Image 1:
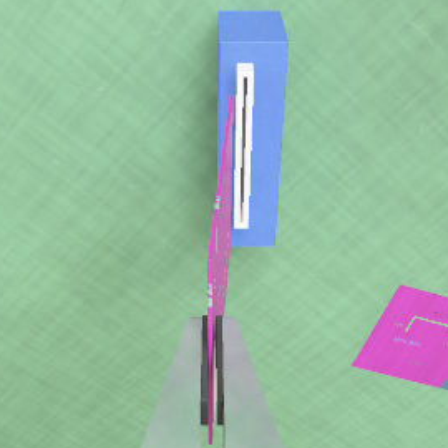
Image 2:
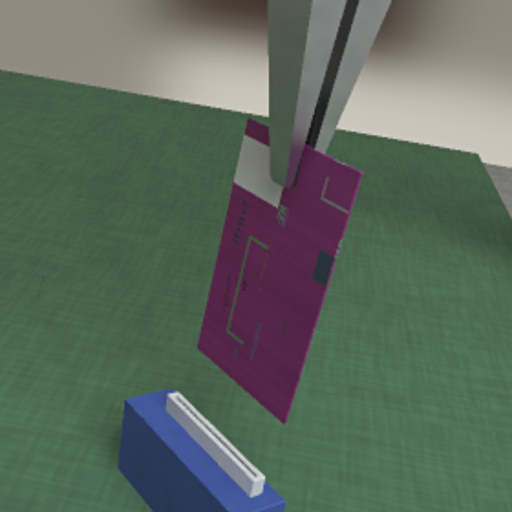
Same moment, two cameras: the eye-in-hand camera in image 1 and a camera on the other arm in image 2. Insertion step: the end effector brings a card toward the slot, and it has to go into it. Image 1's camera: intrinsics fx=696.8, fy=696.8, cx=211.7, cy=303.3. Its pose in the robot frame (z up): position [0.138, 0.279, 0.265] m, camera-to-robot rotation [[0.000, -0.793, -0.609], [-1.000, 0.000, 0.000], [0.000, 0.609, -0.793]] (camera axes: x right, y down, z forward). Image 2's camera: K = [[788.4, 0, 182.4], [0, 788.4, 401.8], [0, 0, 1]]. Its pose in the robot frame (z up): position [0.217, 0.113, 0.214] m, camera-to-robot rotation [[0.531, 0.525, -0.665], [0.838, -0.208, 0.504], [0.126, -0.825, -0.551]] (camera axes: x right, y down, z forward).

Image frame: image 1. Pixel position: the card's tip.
(230, 178)
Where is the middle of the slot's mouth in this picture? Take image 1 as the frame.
(243, 155)
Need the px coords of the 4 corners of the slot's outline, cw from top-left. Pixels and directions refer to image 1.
(243, 81), (247, 81), (242, 221), (239, 221)
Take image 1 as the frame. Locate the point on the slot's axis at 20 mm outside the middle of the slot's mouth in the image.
(245, 183)
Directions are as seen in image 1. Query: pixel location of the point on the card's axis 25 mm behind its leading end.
(225, 219)
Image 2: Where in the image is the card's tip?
(238, 384)
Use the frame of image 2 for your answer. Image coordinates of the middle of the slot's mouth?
(213, 432)
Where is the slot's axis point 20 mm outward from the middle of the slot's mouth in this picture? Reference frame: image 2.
(221, 388)
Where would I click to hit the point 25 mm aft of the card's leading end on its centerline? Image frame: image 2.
(254, 322)
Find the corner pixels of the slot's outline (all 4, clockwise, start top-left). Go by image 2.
(175, 396), (178, 396), (256, 473), (253, 474)
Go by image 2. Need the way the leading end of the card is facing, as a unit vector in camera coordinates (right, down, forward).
[-0.19, 0.84, 0.51]
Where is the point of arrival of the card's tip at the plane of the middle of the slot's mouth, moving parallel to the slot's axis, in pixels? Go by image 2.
(228, 433)
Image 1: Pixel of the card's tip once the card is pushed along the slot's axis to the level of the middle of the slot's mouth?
(228, 148)
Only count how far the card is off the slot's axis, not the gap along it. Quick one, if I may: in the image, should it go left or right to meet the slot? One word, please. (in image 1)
right
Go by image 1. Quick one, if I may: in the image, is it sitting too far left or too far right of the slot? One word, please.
left
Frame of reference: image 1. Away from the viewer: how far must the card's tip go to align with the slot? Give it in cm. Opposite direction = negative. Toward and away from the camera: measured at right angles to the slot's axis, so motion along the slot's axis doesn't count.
+0.32
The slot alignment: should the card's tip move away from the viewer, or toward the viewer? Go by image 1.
away
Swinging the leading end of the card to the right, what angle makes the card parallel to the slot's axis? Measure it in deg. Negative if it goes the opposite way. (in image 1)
-4
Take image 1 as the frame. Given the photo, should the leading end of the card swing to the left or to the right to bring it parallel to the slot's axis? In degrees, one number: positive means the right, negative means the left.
-4
